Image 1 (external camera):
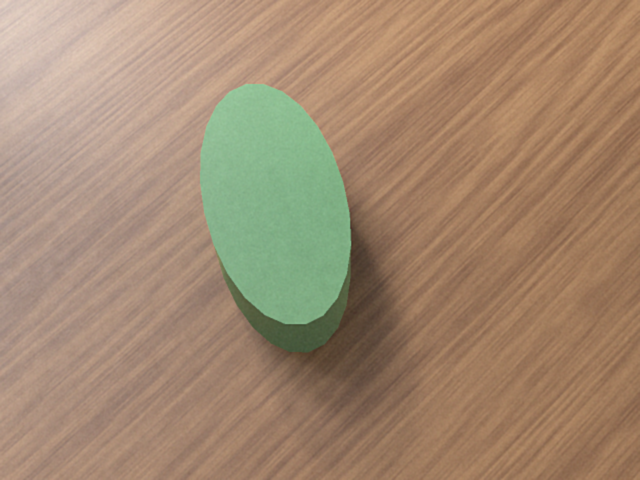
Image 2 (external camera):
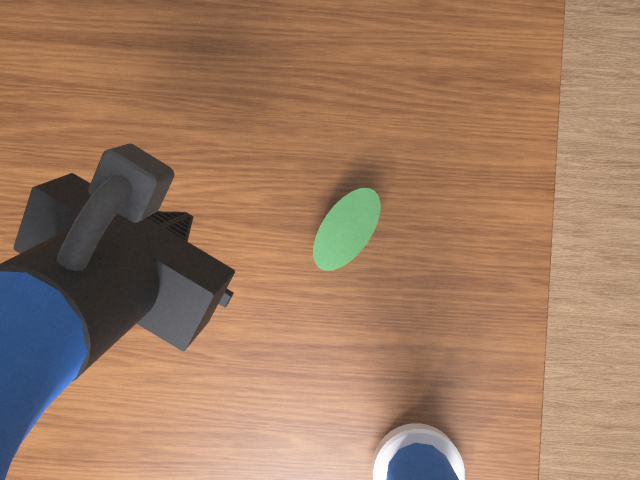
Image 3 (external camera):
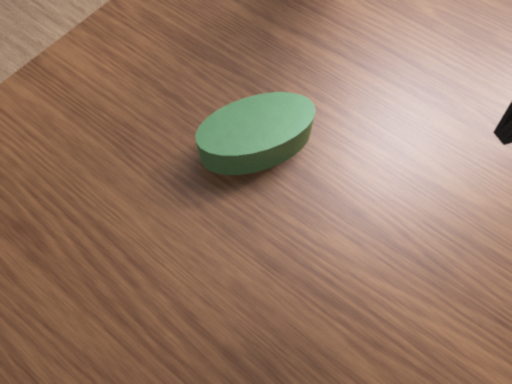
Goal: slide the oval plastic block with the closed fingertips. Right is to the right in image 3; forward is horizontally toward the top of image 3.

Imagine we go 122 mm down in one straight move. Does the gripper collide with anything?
No.
